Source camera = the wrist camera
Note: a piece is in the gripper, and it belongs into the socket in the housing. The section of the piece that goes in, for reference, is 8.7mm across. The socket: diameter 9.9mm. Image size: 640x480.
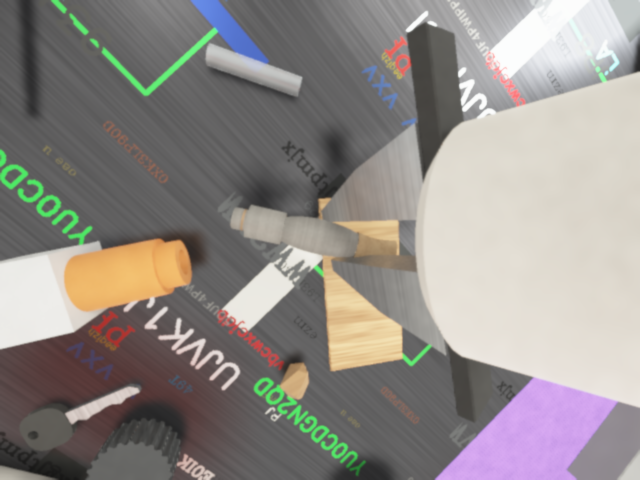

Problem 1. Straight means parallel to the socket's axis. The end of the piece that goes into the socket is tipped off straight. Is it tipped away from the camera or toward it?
away

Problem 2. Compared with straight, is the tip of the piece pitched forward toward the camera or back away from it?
The tip is pitched back away from the camera.

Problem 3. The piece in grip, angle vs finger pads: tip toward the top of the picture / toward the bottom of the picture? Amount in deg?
25° up

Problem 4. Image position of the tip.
[233, 217]

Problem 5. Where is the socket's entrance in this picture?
[183, 262]

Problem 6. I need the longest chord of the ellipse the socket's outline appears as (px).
26

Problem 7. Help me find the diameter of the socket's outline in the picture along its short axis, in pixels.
8

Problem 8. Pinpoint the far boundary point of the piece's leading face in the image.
[235, 218]

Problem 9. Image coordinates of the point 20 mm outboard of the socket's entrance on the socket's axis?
[236, 251]

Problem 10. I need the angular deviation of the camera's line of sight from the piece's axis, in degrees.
79

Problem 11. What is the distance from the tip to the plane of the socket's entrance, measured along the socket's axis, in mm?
21.6

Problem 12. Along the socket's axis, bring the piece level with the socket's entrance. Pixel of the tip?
[178, 228]
